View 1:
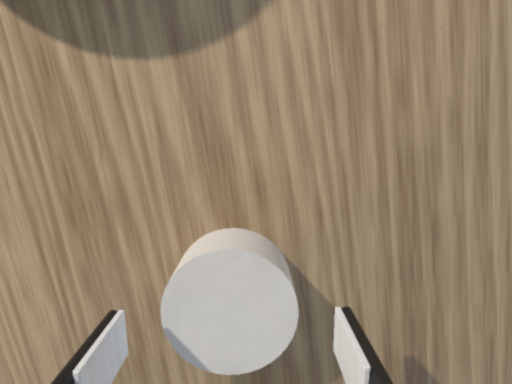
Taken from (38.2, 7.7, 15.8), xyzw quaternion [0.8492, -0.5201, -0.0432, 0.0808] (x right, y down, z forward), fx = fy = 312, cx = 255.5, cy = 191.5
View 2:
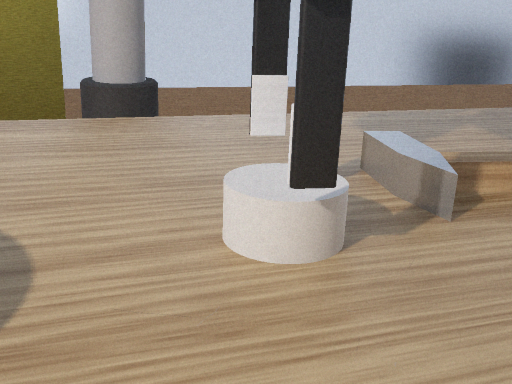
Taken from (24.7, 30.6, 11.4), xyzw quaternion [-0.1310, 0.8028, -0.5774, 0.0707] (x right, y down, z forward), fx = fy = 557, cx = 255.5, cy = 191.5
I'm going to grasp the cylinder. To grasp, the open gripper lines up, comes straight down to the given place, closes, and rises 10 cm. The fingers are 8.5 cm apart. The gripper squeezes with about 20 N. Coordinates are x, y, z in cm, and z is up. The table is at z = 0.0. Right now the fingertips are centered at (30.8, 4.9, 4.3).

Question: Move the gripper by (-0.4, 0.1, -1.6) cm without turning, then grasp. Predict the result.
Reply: It's held firmly, and lifts cleanly.
